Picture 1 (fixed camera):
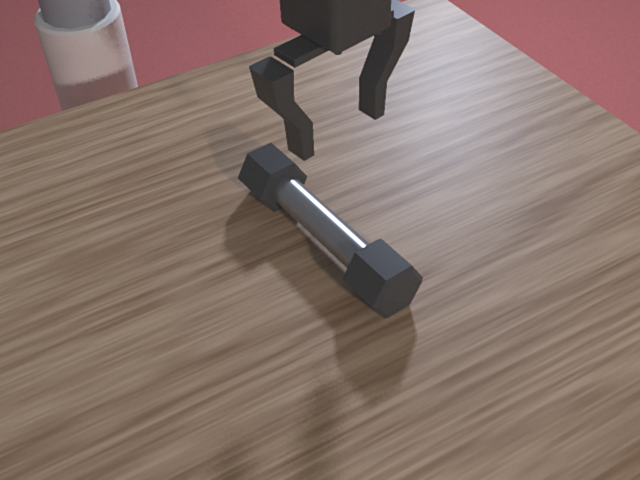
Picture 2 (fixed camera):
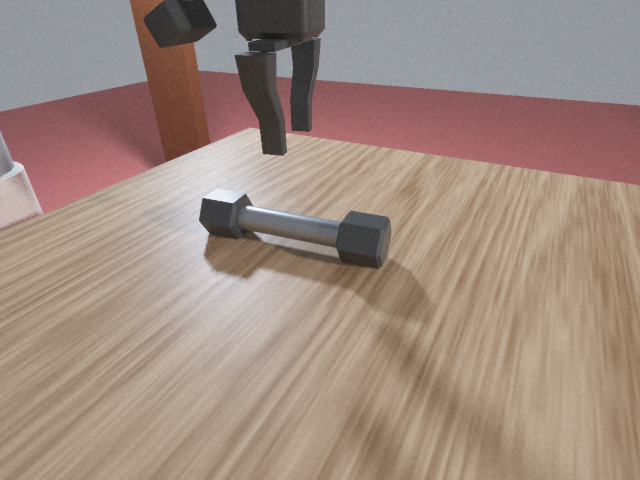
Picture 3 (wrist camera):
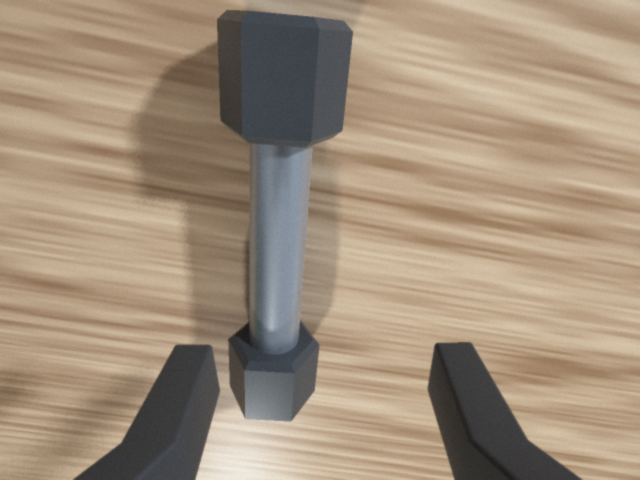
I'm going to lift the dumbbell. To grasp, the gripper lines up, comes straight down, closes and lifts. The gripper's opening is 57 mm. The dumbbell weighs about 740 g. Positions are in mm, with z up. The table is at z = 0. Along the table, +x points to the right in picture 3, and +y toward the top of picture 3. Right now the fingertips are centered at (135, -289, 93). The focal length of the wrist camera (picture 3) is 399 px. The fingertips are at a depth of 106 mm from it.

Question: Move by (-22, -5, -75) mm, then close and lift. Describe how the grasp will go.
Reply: It's held firmly, and lifts cleanly.

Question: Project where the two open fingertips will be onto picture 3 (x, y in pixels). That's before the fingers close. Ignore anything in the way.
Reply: (206, 248) and (336, 247)
